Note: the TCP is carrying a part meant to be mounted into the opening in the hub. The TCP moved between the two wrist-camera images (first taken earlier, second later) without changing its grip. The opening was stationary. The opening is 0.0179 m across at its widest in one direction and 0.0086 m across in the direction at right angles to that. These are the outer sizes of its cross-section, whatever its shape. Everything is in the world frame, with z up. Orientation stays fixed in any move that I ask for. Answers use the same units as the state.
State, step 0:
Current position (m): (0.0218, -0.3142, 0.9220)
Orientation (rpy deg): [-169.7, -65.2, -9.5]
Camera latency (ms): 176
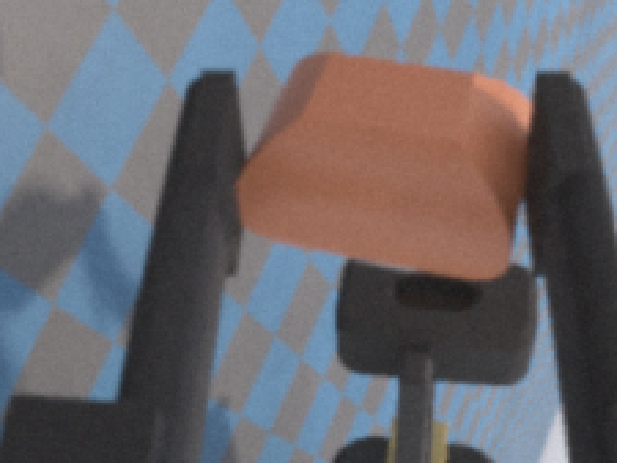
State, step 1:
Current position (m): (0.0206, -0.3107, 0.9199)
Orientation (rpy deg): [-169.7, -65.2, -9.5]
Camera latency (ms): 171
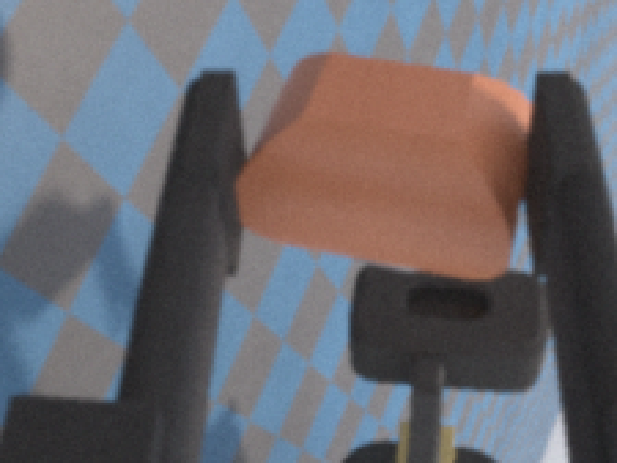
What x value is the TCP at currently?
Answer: 0.0206 m
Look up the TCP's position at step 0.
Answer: (0.0218, -0.3142, 0.9220)
